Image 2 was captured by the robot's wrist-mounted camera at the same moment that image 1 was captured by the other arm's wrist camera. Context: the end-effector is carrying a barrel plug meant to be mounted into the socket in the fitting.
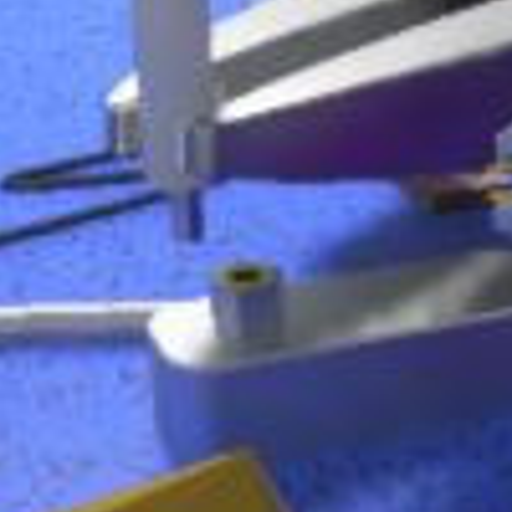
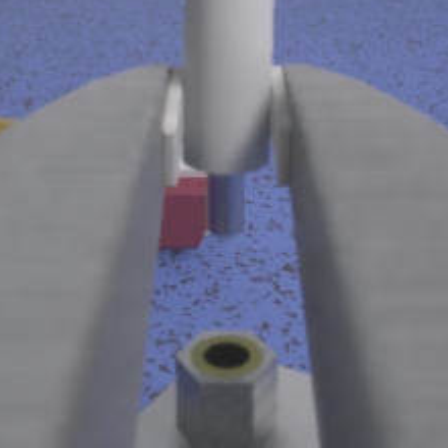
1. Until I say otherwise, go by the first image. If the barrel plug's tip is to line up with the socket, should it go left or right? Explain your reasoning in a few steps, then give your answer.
Lower end at (189, 241), socket at (245, 275)
Gap along the axis ≈ 10.8 mm
Pushed straight in, it lands at (194, 301)
Its miss has a component of 53.2 px left
Scale that way ≈ 5.9 px/mm
Offset = 53.2 / 5.9 = 9.0 mm
Answer: Right

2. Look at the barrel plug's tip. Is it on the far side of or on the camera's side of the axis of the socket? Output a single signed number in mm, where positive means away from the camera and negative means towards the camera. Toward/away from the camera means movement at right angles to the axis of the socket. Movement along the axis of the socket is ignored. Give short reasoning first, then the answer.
The first image: lower end at (189, 241), socket at (245, 275)
The second image: lower end at (224, 232), socket at (226, 355)
Let g be the gap along the axis, d the offset away from the first image's camera, and s the offset to the right in the first image
s ≈ -9.0 mm
In the first image it looks 6.0 mm out along the axis: 0.92 g + 0.4 d + 0.01 s = 6.0
In the second image it looks 16.1 mm out along the axis: 0.85 g - 0.38 d - 0.37 s = 16.1
Solving: g = 10.8 mm, d = -9.5 mm
Answer: -9.5

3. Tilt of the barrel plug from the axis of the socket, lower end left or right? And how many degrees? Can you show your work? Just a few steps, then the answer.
Lower end at (189, 241)
30 mm back along its center line: (174, 63)
If it were straight, that would be at (178, 63)
The difference has a component of 4.5 px left
At about 6.4 px/mm, that's 4.5 / 6.4 = 0.7 mm
Its upper end leans asin(0.7 / 30) = 1° that way, so its lower end points right
Answer: 1° right

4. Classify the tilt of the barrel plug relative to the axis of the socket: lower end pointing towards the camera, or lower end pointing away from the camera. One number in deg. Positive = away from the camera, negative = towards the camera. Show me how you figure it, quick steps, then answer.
If it were straight, the barrel plug would be seen about 68° from end-on
It's seen about 68° from end-on
Its upper end leans 68 - 68 = 0°
Answer: 0
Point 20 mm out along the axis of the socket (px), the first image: (240, 165)
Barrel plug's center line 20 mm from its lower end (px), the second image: (227, 96)
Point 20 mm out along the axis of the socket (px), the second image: (226, 209)
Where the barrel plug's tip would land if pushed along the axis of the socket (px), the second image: (224, 303)
